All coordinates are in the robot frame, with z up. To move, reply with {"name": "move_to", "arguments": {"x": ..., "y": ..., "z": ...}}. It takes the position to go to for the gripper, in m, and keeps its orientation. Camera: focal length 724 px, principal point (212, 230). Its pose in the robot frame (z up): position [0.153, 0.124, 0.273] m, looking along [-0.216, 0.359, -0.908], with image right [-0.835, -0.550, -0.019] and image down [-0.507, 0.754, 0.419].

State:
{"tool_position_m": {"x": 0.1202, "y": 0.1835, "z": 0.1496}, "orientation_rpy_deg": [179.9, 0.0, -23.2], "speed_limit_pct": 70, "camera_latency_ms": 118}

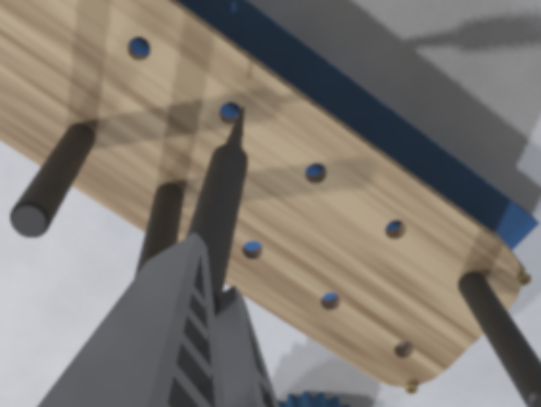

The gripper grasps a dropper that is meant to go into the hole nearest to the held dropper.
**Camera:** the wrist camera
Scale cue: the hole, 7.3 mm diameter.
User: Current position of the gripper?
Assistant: {"x": 0.1202, "y": 0.1835, "z": 0.1496}
